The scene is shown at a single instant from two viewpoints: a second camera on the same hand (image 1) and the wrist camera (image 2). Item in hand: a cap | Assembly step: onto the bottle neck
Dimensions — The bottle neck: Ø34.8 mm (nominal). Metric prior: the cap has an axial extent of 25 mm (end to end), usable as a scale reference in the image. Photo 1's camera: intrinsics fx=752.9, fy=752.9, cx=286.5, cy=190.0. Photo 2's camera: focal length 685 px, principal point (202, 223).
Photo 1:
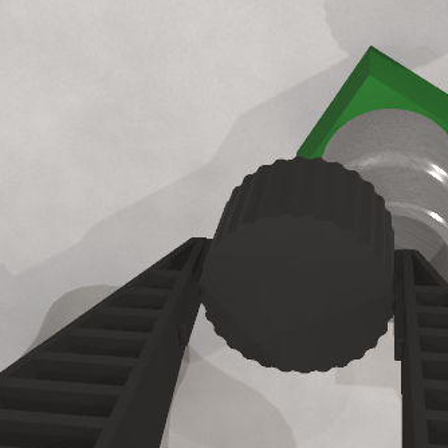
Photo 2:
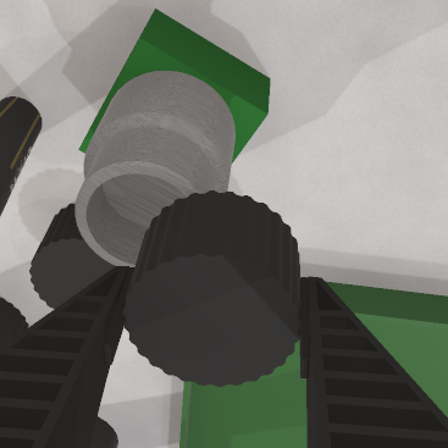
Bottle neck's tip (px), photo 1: (391, 266)
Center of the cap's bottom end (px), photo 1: (307, 233)
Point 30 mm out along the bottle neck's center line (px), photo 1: (392, 349)
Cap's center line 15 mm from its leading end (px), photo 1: (300, 270)
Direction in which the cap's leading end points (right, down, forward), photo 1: [0.12, -0.48, 0.87]
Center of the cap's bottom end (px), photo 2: (220, 257)
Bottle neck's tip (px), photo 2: (141, 222)
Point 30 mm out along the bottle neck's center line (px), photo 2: (116, 300)
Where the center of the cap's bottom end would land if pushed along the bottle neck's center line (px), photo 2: (220, 254)
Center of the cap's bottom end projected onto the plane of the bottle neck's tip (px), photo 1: (307, 230)

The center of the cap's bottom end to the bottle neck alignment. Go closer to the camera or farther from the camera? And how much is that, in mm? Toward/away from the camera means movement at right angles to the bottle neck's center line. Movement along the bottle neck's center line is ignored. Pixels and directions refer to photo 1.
8.4 mm farther

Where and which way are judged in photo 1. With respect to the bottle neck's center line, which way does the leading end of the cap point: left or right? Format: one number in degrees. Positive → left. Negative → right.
0

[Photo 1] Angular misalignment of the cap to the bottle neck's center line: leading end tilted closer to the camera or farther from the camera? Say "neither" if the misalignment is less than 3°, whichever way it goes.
neither

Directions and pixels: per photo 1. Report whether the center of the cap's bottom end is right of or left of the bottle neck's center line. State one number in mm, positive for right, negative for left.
-20.4

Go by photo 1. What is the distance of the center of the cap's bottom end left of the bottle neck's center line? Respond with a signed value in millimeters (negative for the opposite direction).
20.4

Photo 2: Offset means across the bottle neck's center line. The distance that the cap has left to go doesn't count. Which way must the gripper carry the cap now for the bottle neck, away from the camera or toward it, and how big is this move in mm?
Toward the camera, 4.3 mm.

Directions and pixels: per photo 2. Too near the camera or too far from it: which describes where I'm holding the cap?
Too far from it.
